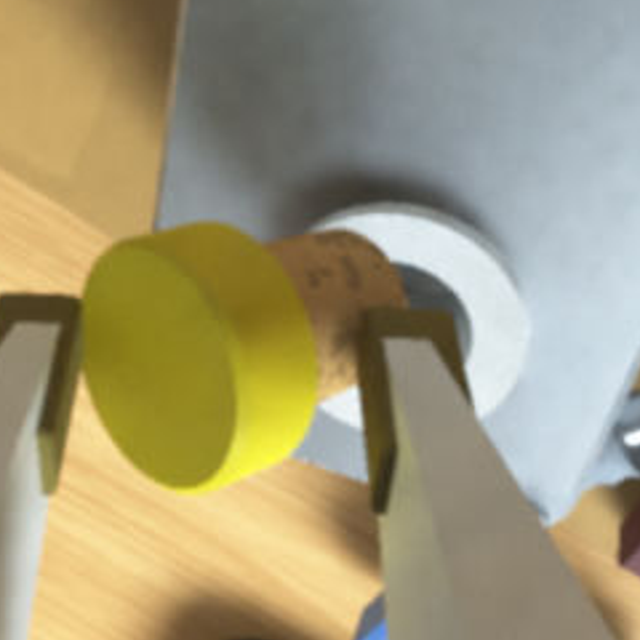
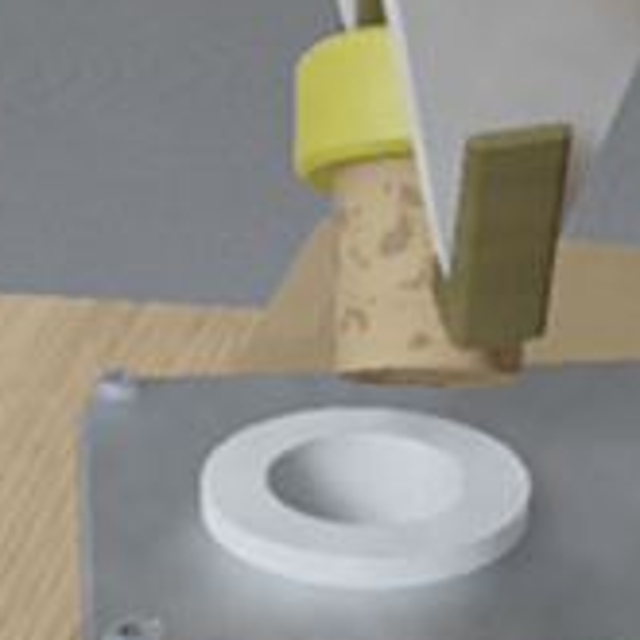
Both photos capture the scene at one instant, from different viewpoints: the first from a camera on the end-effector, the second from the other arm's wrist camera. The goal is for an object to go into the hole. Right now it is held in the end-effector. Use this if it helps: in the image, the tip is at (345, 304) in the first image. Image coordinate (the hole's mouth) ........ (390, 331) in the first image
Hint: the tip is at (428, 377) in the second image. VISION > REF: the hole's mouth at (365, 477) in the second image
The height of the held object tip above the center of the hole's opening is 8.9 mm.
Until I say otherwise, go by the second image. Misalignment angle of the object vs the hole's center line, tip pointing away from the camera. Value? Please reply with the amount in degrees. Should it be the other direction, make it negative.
-30
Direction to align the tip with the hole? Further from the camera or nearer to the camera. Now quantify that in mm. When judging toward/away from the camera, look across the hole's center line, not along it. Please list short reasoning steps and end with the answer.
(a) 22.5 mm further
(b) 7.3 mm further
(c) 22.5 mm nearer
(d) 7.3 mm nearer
The second image: tip at (428, 377), hole at (365, 477)
The first image: tip at (345, 304), hole at (390, 331)
Let g be the gap along the axis, d the offset away from the second image's camera, and s the offset to the right in the second image
s ≈ 6.5 mm
In the second image it looks 11.1 mm out along the axis: 0.89 g + 0.45 d - 0.01 s = 11.1
In the first image it looks -6.7 mm across the axis (right is positive): -1.0 d + 0.09 s = -6.7
Solving: g = 8.9 mm, d = 7.3 mm
Final answer: d
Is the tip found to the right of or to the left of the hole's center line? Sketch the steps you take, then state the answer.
Tip at (428, 377), hole at (365, 477)
Gap along the axis ≈ 8.9 mm
Pushed straight in, it lands at (425, 450)
Its miss has a component of 58.0 px to the right
Scale that way ≈ 8.91 px/mm
Offset = 58.0 / 8.91 = 6.5 mm
Final answer: Right
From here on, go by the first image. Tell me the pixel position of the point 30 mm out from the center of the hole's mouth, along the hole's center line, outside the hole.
(339, 458)
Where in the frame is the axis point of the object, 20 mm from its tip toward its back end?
(235, 341)
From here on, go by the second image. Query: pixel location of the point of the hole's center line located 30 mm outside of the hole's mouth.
(374, 206)
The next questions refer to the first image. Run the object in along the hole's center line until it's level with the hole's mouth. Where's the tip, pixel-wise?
(360, 273)
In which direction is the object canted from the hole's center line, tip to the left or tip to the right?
Right
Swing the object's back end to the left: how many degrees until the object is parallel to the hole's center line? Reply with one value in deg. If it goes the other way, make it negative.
-30
